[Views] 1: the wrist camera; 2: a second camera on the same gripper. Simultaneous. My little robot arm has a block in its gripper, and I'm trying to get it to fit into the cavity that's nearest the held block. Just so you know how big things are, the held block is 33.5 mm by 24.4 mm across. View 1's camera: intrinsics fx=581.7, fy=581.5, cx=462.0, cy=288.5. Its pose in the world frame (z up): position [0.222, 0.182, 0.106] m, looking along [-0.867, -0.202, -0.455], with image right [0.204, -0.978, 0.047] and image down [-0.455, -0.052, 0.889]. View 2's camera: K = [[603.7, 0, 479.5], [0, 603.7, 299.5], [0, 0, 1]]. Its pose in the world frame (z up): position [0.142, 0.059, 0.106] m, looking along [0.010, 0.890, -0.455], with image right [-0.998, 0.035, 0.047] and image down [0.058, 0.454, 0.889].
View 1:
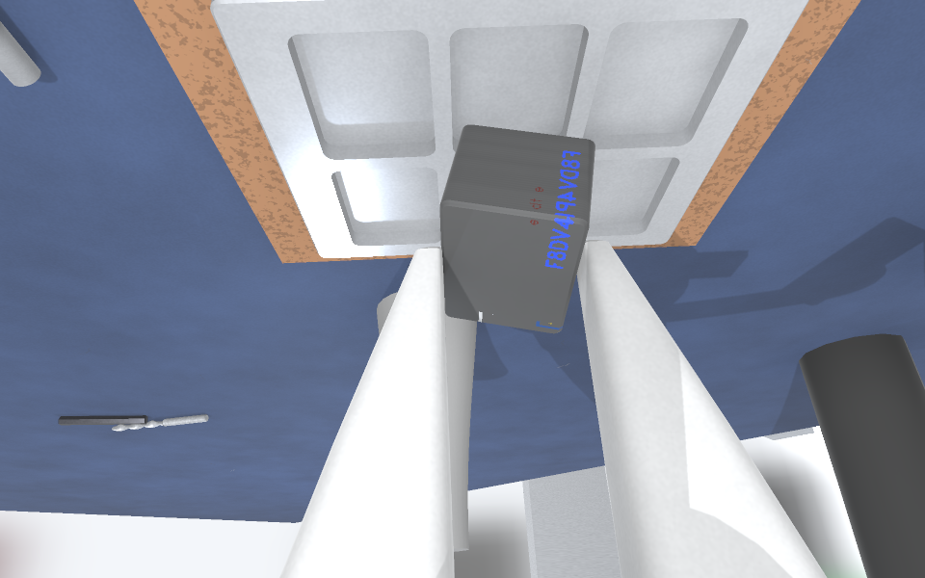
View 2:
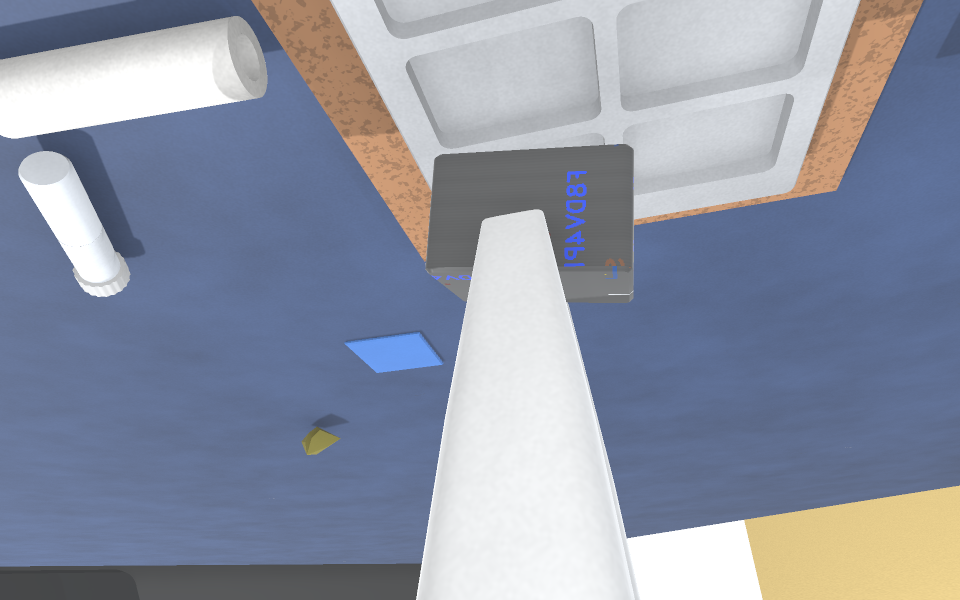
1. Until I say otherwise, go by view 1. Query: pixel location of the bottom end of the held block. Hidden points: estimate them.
(521, 196)
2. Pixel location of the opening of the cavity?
(513, 97)
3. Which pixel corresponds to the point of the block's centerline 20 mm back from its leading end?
(507, 272)
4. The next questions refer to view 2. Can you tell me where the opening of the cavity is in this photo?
(508, 90)
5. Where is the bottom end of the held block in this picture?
(539, 177)
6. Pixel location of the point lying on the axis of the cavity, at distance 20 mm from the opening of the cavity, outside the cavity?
(515, 169)
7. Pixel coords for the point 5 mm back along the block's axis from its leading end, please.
(538, 203)
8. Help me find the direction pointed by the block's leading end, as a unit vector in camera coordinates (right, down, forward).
[0.06, -0.98, 0.20]
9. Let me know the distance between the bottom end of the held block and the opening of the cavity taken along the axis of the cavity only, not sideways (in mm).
23 mm
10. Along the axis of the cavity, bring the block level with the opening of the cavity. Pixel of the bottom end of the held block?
(529, 86)
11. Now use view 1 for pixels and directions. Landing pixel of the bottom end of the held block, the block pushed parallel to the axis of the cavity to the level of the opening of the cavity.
(511, 112)
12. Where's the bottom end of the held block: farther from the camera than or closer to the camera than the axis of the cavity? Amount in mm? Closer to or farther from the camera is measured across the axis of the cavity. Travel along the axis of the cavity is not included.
Farther, 4 mm
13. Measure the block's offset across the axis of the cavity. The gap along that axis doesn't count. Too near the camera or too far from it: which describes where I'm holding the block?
Too far from it.
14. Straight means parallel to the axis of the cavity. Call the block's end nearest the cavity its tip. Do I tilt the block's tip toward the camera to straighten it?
Yes.
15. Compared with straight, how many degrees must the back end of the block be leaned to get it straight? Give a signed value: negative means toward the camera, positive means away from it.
+11.7°
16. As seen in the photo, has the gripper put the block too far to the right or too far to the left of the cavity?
It has put it too far to the left.
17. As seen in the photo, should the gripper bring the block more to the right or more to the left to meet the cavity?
It should bring it more to the right.
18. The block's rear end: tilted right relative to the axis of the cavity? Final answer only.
No
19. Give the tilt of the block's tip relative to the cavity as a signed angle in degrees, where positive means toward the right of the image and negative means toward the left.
+11.6°
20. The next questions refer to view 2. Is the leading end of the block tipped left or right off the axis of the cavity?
Right
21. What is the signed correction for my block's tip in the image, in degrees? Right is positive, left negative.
-8.0°
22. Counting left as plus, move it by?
4 mm
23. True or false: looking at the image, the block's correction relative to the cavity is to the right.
False
